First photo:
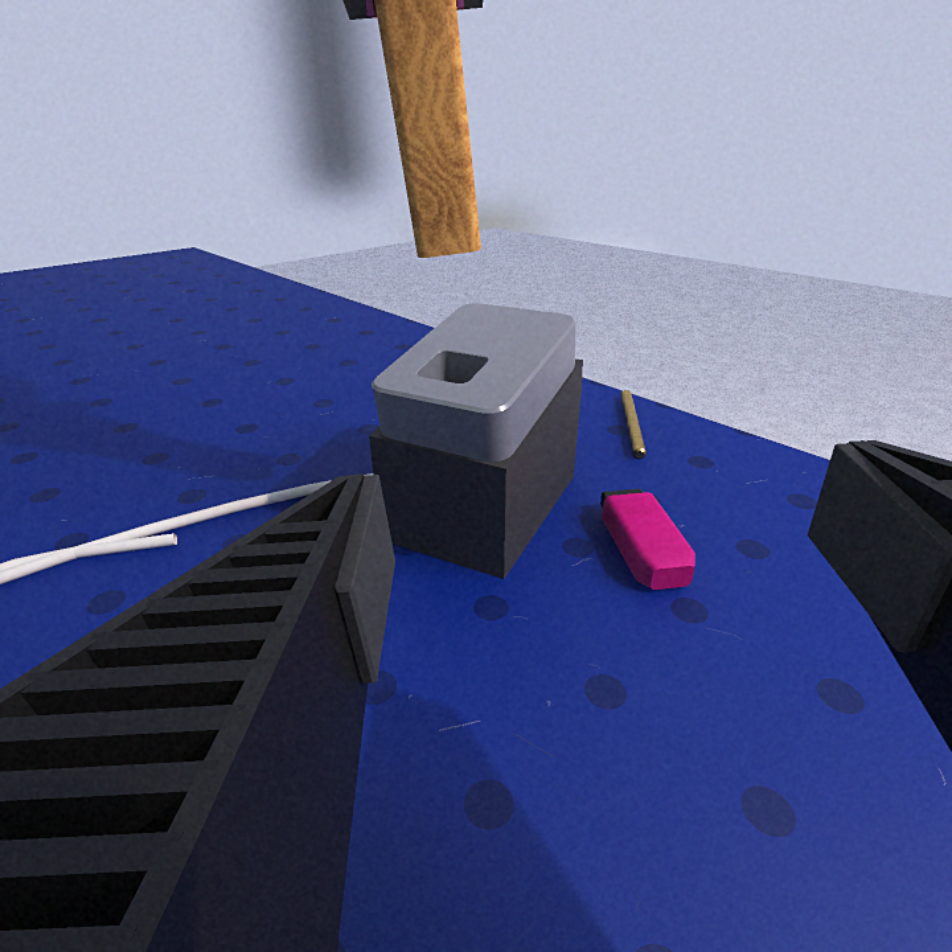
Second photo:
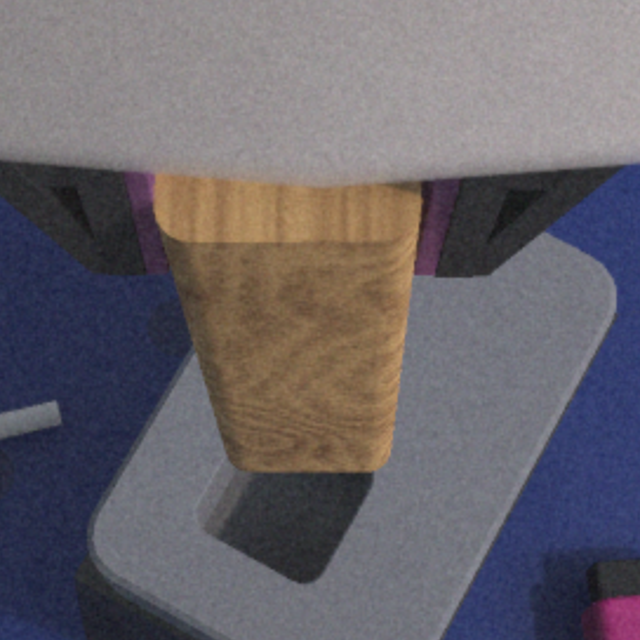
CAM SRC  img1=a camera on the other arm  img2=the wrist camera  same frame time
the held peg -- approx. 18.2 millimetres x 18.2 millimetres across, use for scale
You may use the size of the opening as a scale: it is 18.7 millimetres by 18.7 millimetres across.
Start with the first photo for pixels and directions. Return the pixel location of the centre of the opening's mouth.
(452, 365)
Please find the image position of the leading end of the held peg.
(449, 245)
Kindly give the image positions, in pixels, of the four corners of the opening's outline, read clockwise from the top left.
(413, 374), (441, 349), (490, 357), (465, 384)
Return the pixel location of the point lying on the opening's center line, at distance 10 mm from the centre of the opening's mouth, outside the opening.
(449, 337)
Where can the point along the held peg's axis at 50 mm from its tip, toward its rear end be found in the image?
(420, 31)
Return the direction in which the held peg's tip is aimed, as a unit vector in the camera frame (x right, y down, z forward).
[0.11, 0.79, 0.61]
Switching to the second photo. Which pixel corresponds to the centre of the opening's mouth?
(284, 495)
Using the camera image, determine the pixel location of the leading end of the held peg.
(308, 391)
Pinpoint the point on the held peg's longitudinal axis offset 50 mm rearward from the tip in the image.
(295, 221)
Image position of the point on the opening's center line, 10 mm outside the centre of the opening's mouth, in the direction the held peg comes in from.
(284, 480)
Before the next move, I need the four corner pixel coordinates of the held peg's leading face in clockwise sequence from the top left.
(227, 314), (390, 313), (391, 471), (224, 472)
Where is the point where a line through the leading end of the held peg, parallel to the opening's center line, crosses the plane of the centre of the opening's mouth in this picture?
(303, 462)
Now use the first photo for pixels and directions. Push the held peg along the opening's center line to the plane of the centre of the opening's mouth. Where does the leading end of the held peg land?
(460, 358)
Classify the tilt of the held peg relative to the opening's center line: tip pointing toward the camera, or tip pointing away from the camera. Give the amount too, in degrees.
Toward, 1°
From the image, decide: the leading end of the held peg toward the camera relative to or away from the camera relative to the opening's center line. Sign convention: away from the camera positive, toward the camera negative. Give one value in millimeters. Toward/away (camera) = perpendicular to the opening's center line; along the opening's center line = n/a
4.5
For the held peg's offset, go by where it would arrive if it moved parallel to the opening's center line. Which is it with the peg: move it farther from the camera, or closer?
Move it closer to the camera, 4.5 mm.
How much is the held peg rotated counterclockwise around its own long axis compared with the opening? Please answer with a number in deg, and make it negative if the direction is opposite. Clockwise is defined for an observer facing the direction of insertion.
29
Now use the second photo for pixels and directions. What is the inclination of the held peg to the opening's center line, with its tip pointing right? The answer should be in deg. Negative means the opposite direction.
2
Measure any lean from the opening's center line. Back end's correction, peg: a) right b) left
a
